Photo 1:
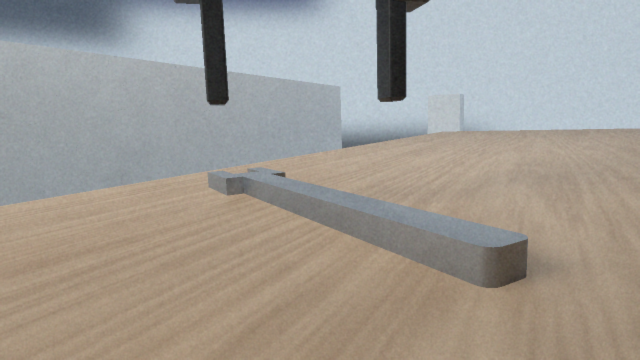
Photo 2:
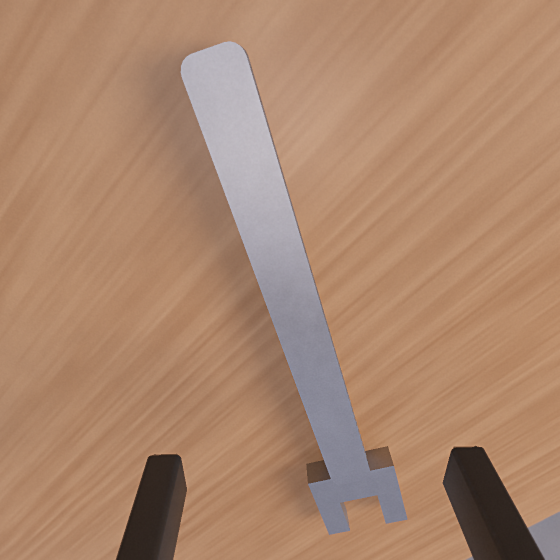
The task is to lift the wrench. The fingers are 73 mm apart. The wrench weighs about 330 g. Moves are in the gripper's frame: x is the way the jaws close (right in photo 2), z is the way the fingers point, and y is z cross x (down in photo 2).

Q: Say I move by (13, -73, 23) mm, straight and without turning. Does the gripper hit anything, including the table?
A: No.

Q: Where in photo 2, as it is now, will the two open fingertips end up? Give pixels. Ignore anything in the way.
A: (217, 190) and (511, 184)
